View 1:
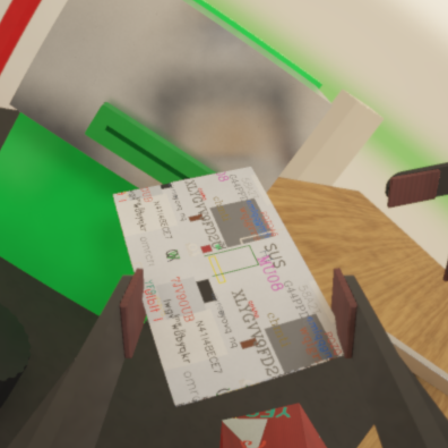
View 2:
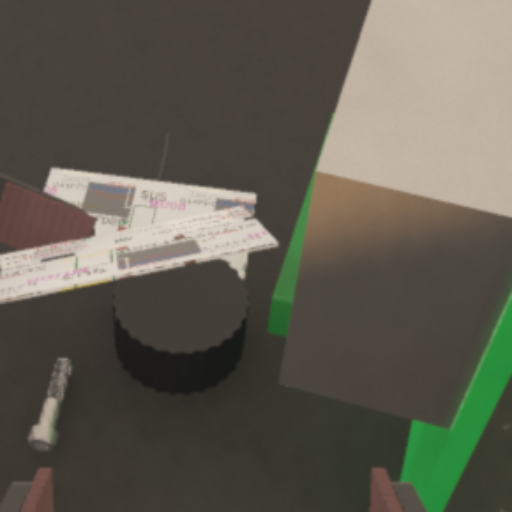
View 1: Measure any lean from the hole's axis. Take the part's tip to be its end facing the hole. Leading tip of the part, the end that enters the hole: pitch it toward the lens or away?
Away
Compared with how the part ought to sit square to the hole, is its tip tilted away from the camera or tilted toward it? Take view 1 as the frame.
Toward it
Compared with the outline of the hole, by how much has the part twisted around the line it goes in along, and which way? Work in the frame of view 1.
Anticlockwise, 37°.
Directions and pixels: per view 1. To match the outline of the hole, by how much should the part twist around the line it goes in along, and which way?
Clockwise, 37°.
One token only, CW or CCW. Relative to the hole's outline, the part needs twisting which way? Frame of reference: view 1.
CW
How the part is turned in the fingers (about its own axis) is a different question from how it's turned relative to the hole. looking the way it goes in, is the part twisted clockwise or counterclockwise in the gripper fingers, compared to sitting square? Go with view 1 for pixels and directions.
clockwise
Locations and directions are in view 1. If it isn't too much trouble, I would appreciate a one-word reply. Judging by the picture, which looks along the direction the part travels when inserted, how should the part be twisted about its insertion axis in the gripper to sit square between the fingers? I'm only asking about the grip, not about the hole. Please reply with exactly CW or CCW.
CCW
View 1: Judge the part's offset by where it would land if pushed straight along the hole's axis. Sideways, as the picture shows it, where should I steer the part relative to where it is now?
Further left
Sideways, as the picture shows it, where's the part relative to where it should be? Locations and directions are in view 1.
Too far right
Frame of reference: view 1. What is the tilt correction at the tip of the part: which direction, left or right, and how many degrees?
Right, 24°
